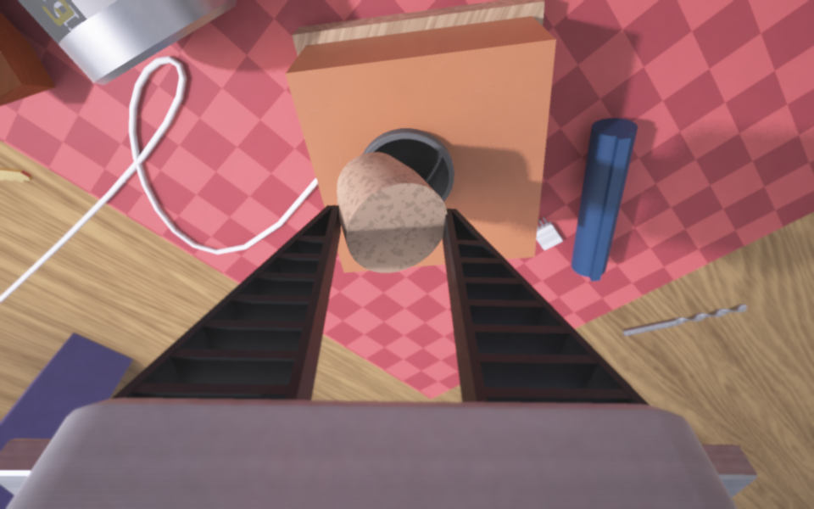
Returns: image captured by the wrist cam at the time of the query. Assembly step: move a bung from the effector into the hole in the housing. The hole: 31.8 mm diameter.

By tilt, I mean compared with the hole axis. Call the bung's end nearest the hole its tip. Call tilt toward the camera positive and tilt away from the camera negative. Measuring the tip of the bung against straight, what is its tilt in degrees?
-3°

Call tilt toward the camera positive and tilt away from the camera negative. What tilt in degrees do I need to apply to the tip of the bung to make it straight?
+3°

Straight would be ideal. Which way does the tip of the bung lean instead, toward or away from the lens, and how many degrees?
Away from the lens, 3°

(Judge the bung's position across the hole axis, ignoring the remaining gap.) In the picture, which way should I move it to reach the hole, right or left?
right

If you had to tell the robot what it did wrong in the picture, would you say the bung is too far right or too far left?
I'd say it's too far left.

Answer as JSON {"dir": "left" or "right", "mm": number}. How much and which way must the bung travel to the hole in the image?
{"dir": "right", "mm": 12.5}

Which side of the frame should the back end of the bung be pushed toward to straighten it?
Left

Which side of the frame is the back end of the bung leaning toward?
Right
